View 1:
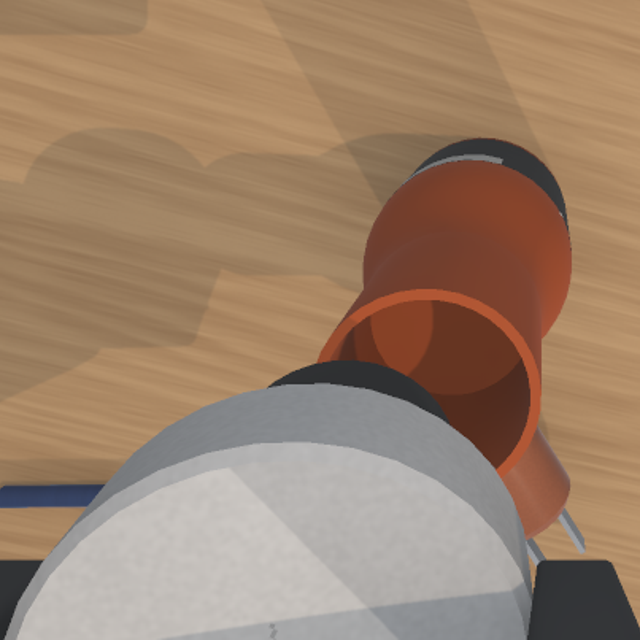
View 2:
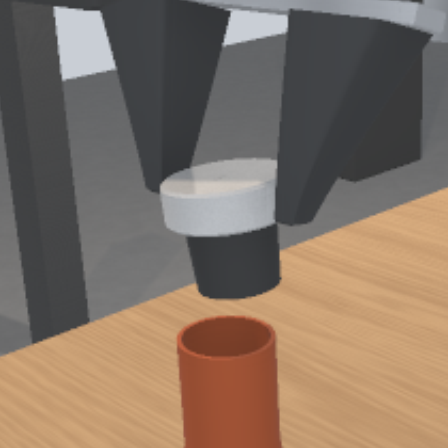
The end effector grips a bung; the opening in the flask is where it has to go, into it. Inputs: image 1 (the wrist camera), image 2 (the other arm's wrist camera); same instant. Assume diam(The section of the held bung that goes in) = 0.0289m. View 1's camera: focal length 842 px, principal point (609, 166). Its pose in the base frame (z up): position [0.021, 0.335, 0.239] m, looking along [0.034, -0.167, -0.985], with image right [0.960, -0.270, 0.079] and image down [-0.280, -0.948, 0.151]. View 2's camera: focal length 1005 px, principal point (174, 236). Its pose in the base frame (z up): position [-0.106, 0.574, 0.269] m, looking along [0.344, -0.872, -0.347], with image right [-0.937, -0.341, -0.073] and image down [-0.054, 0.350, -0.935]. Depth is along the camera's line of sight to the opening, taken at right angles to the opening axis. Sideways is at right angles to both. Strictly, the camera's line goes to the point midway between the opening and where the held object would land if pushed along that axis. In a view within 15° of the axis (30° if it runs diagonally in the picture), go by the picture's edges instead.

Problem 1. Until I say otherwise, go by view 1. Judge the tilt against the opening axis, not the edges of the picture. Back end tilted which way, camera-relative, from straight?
Toward the camera.

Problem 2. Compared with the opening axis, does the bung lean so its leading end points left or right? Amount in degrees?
Left, 5°

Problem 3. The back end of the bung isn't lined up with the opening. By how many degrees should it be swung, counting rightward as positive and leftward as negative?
-5°

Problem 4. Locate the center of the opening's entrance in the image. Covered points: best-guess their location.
(427, 399)

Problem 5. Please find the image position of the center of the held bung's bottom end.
(343, 467)

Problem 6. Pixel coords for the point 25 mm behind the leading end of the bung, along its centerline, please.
(305, 603)

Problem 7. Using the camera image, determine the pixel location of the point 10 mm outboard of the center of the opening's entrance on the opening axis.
(416, 431)

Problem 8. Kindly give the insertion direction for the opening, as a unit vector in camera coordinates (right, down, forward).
[-0.08, -0.15, 0.99]

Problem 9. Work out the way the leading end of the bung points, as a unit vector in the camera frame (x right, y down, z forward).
[-0.17, -0.14, 0.98]

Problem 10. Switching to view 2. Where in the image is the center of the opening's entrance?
(225, 336)

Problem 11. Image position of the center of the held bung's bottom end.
(239, 283)

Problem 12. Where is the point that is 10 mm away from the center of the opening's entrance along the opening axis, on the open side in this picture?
(224, 308)

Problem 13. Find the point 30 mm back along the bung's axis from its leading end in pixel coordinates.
(226, 193)

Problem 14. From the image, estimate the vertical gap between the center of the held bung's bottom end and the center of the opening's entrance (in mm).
21 mm

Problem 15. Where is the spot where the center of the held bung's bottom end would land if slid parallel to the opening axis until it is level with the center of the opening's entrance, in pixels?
(242, 341)

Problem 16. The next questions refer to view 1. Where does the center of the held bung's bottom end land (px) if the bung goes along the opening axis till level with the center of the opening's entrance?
(377, 394)
